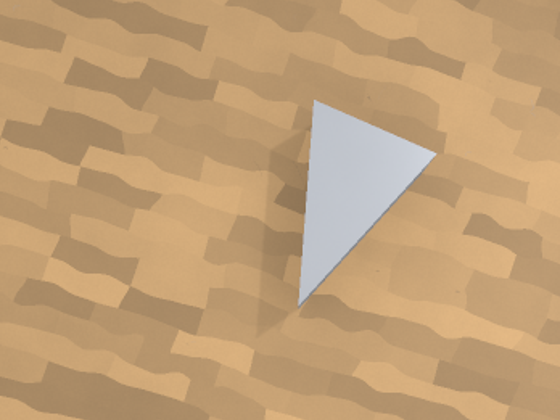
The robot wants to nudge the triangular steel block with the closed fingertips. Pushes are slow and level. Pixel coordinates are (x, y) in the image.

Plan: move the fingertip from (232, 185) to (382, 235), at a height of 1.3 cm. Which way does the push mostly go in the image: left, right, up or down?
right

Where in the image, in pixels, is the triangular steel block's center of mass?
(347, 194)

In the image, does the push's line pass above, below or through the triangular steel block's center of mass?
Below it

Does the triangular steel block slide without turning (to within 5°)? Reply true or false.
false
